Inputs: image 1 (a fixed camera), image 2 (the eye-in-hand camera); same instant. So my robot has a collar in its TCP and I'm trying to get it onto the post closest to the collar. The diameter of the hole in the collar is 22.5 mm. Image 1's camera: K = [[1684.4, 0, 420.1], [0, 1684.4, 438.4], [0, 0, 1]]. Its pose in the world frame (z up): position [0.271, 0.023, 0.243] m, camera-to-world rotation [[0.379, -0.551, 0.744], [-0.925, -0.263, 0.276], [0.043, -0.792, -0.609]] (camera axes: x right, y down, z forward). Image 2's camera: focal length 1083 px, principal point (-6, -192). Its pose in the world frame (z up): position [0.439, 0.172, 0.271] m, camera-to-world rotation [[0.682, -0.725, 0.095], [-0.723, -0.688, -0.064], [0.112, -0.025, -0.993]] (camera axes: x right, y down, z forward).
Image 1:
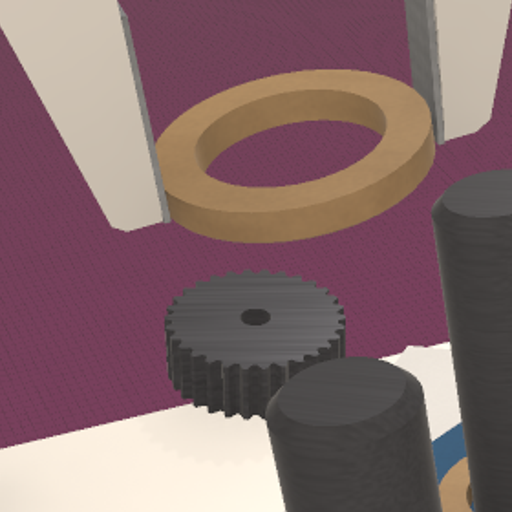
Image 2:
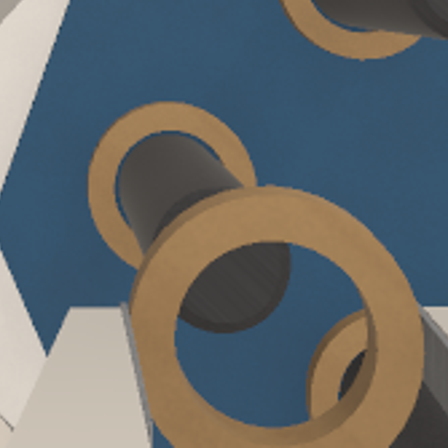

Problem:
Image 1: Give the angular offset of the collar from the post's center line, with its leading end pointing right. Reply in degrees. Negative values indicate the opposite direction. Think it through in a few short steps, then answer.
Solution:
Leading end at (296, 167)
10 mm back along its center line: (280, 90)
If it were straight, that would be at (281, 87)
The difference has a component of 1.3 px left
At about 8.84 px/mm, that's 1.3 / 8.84 = 0.1 mm
Its tail end leans asin(0.1 / 10) = 1° that way, so its leading end points right
So: 1
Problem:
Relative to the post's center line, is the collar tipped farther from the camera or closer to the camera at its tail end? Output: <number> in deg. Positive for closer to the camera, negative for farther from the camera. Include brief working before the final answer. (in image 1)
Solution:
Leading end at (296, 167)
10 mm back along its center line: (280, 90)
If it were straight, that would be at (281, 87)
The difference has a component of 3.0 px closer to the camera
At about 3.19 px/mm, that's 3.0 / 3.19 = 0.9 mm
Its tail end leans asin(0.9 / 10) = 5° that way, so its leading end points farther from the camera
So: 5
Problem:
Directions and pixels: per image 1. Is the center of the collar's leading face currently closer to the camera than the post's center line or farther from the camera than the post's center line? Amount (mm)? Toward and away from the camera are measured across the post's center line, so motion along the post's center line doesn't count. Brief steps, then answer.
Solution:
Image 1: leading end at (296, 167), post at (341, 390)
Image 2: leading end at (268, 327), post at (223, 263)
Let g be the gap along the axis, d the offset away from image 1's camera, and s the offset to the right in image 1
s ≈ -0.3 mm
In image 1 it looks 26.5 mm out along the axis: 0.86 g + 0.51 d = 26.5
In image 2 it looks 8.4 mm out along the axis: 0.29 g - 0.65 d + 0.7 s = 8.4
Solving: g = 30.6 mm, d = 0.4 mm
So: Farther, 0.4 mm
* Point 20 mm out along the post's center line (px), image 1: (314, 249)
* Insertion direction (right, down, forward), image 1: [0.14, 0.83, 0.54]
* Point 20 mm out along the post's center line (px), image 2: (251, 304)
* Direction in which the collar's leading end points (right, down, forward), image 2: [0.06, 0.07, 1.00]
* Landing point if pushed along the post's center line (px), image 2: (221, 260)
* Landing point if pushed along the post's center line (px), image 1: (339, 389)
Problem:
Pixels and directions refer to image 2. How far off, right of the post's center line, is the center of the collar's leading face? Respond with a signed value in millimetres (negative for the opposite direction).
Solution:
-0.2
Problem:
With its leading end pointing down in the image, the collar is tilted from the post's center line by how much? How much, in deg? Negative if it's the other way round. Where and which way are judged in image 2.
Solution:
-5
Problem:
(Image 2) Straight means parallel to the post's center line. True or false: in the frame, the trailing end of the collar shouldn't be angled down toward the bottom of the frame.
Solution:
True
